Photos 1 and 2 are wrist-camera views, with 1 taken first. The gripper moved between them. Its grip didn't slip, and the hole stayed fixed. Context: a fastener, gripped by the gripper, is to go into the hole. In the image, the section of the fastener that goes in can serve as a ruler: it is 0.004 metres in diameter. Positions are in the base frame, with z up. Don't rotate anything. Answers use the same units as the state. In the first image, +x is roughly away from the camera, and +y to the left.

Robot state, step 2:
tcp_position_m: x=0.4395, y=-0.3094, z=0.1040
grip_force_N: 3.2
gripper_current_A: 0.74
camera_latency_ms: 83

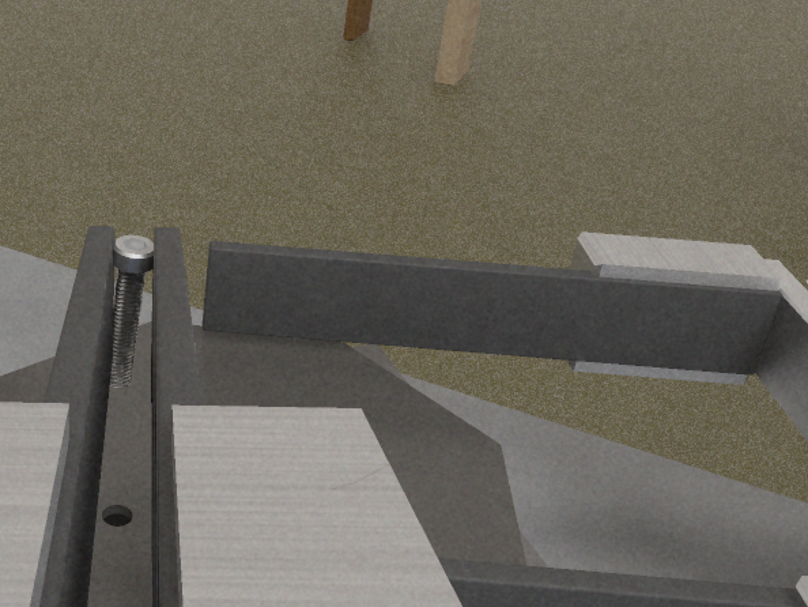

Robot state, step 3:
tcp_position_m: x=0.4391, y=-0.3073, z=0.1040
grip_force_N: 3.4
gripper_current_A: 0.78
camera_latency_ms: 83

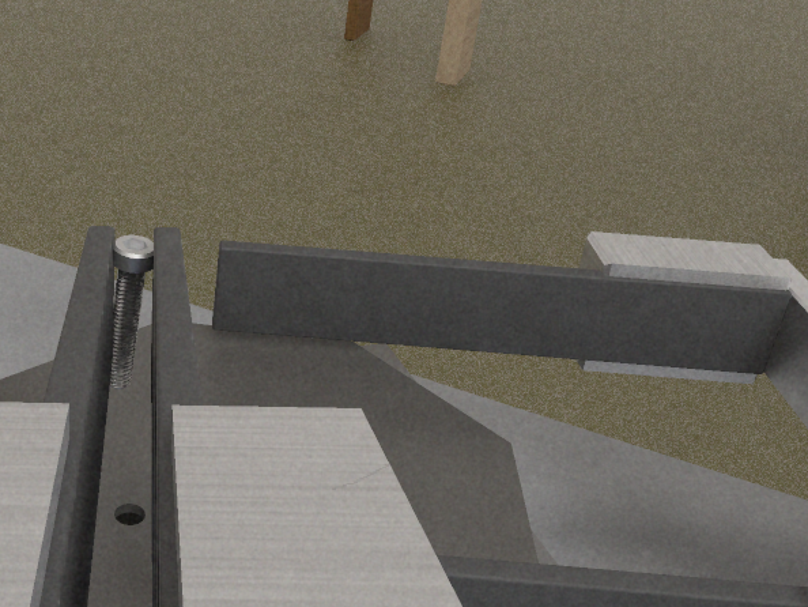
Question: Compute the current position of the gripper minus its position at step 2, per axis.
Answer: x=-0.0004, y=0.0021, z=0.0000
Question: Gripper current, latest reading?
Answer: 0.78 A
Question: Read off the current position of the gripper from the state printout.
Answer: x=0.4391, y=-0.3073, z=0.1040
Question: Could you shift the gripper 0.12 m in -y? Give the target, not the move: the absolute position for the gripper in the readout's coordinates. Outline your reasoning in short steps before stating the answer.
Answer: Now at x=0.4391, y=-0.3073, z=0.1040
Move by x=0.0000, y=-0.1200, z=0.0000
x: 0.4391 + 0.0000 = 0.4391
y: -0.3073 - 0.1200 = -0.4273
z: 0.1040 + 0.0000 = 0.1040
So: x=0.4391, y=-0.4273, z=0.1040
